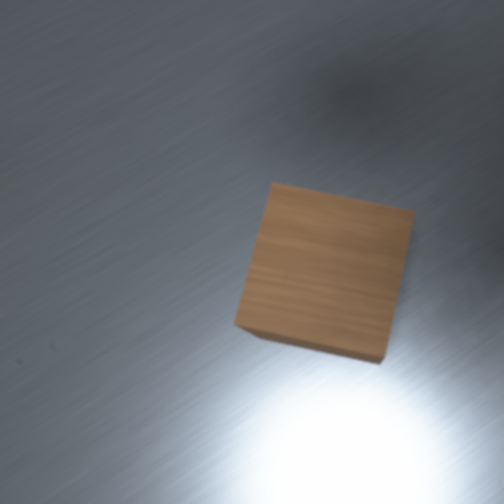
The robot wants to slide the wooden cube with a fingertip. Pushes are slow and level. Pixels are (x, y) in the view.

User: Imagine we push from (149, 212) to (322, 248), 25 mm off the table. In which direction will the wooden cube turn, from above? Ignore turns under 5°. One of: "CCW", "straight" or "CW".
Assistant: CW
